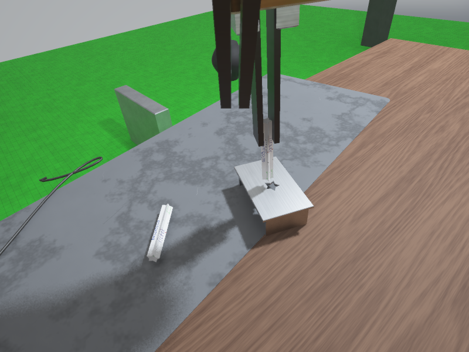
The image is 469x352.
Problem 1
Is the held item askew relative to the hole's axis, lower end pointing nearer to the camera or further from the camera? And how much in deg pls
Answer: Further, 2°

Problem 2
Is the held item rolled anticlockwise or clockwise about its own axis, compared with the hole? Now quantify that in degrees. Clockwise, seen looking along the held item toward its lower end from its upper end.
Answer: Unclear from this view: probably between 31° clockwise and 1° anticlockwise. I'd look again from closer, or from another side.
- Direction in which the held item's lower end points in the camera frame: [0.09, 0.75, 0.65]
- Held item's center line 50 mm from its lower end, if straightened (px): (267, 130)

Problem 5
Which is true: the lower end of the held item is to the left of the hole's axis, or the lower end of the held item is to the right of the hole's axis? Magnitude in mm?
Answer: Left, 4.0 mm

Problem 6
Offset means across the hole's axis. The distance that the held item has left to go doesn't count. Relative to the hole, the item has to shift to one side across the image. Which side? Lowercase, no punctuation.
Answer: right
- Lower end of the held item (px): (267, 177)
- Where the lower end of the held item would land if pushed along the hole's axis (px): (267, 185)
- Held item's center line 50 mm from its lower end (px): (266, 131)
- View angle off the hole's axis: 49°
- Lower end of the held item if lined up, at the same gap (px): (271, 177)
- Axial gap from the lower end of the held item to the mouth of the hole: 9.3 mm
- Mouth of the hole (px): (271, 185)
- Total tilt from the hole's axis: 2°
